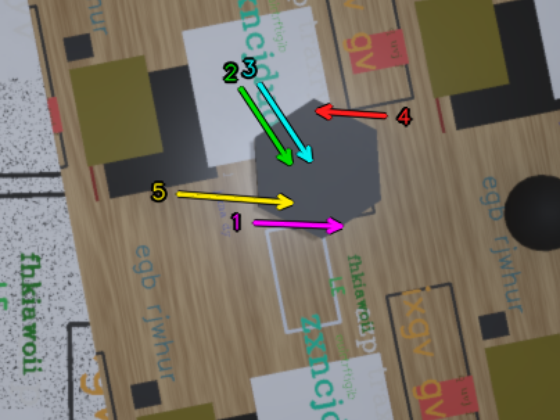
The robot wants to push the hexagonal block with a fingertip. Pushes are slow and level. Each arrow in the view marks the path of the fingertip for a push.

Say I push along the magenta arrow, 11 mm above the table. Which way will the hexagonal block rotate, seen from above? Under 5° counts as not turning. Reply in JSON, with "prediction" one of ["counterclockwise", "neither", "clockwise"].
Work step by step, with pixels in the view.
The push goes from [255, 222] to [340, 226].
In the view, it goes mostly right.
The center of mass is at [315, 169].
The push's line passes below the center of mass.
Pushing right, below the center of mass, turns it counterclockwise.
Answer: {"prediction": "counterclockwise"}
